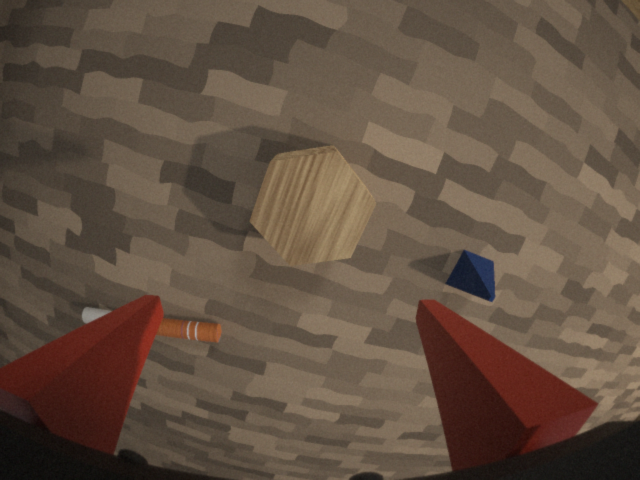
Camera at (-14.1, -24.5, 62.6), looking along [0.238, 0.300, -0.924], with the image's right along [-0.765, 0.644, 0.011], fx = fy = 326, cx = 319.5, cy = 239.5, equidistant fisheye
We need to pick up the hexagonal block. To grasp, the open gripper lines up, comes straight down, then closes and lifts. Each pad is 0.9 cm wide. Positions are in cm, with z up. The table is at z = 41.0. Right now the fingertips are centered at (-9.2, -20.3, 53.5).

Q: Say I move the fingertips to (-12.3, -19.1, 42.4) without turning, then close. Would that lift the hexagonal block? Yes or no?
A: No
